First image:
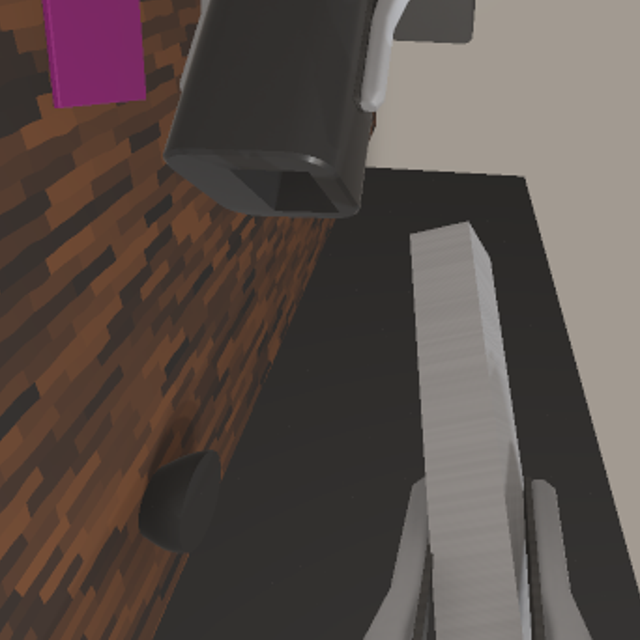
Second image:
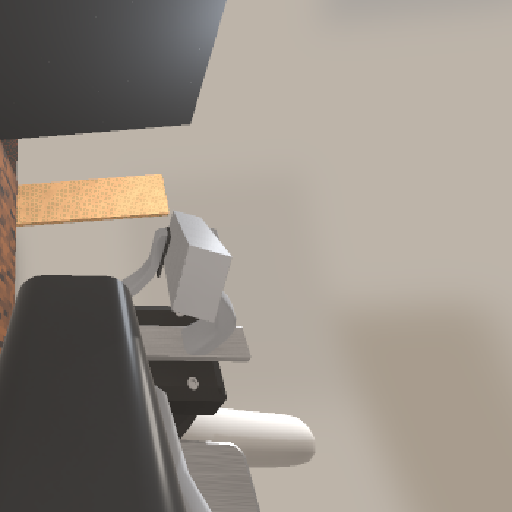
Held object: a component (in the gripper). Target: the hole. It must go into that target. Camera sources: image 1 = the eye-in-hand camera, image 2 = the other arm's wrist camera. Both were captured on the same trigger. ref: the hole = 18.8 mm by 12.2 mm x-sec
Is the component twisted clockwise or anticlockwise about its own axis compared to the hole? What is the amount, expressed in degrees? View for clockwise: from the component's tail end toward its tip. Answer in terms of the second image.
Anticlockwise, 12°
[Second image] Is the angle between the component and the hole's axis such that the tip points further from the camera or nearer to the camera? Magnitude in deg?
Nearer, 11°
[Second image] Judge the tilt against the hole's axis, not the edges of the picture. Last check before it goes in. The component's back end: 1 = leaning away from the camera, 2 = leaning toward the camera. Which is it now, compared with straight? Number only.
1
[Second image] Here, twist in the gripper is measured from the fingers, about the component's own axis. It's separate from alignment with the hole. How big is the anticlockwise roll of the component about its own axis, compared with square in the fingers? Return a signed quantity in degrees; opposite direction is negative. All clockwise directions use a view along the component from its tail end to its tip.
13
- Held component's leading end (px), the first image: [452, 246]
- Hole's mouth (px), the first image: [289, 193]
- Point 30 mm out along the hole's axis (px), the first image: [253, 379]
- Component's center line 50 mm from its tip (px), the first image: [490, 587]
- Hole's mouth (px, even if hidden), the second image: [86, 327]
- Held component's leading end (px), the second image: [201, 284]
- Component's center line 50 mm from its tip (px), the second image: [182, 238]
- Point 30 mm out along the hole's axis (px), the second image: [84, 269]
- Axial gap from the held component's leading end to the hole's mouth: 6 mm
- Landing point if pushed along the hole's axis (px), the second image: [210, 297]
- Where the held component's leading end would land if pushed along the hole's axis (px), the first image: [454, 214]
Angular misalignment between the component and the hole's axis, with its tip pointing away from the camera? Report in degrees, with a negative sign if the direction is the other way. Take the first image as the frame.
11
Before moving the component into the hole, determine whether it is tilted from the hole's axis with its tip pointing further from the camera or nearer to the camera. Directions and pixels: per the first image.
Further
